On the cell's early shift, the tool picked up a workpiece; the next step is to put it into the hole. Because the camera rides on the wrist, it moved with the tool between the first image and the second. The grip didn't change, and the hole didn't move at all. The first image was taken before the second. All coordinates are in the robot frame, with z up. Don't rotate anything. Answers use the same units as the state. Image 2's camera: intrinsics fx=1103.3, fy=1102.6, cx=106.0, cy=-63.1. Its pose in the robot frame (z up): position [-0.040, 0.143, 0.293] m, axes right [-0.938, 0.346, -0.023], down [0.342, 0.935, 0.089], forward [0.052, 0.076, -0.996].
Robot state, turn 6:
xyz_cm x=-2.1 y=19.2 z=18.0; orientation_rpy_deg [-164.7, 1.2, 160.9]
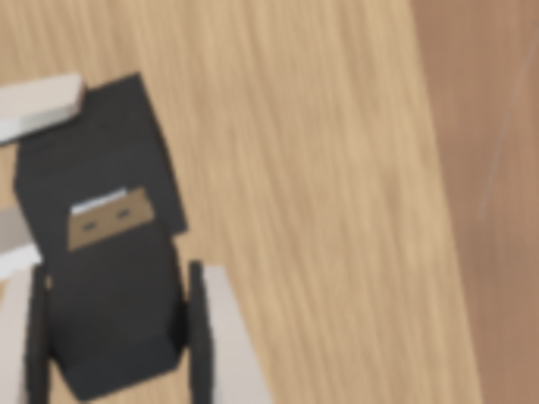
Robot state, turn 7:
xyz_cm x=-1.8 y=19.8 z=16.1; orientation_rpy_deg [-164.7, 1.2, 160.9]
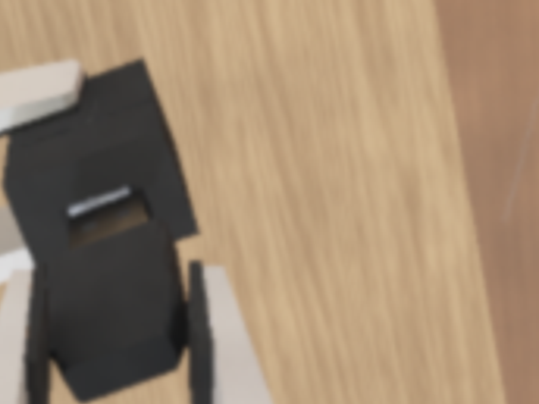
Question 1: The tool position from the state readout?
x=-1.8 y=19.8 z=16.1
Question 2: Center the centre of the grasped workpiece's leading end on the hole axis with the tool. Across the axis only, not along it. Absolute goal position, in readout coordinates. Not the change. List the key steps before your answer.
Now at x=-1.8 y=19.8 z=16.1
Move by x=0.1 y=0.0 z=0.0
x: -1.8 + 0.1 = -1.7
y: 19.8 + 0.0 = 19.8
z: 16.1 + 0.0 = 16.1
Answer: x=-1.7 y=19.8 z=16.1
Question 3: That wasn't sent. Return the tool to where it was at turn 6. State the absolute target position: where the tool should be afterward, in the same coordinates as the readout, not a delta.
x=-2.1 y=19.2 z=18.0
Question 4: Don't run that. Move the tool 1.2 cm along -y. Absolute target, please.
x=-1.8 y=18.6 z=16.1
